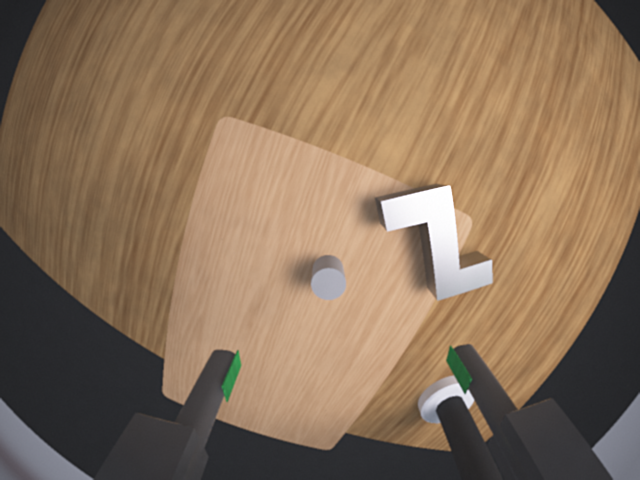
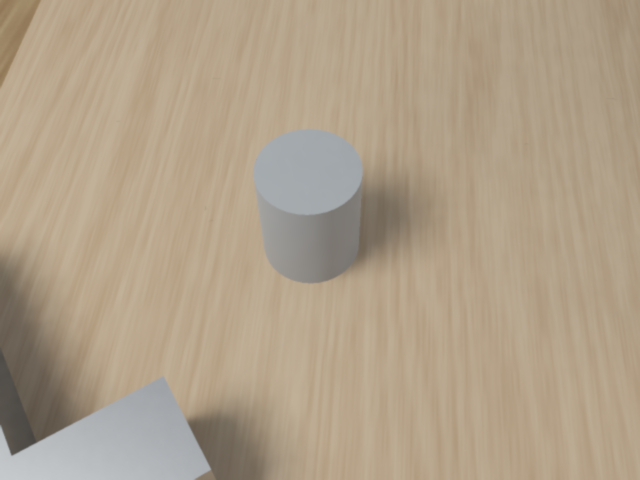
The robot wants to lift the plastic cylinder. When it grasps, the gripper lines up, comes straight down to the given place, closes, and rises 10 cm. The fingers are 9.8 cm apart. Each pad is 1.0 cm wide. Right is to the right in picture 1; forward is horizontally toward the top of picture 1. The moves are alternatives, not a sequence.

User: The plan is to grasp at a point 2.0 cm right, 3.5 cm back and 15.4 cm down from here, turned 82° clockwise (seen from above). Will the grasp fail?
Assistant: Yes.

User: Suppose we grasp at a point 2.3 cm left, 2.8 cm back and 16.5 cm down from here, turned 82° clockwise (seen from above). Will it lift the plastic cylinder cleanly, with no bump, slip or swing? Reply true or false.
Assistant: false

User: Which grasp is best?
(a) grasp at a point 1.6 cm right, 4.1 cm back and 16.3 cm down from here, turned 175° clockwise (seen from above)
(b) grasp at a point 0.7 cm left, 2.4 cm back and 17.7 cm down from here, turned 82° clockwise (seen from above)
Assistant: (b)
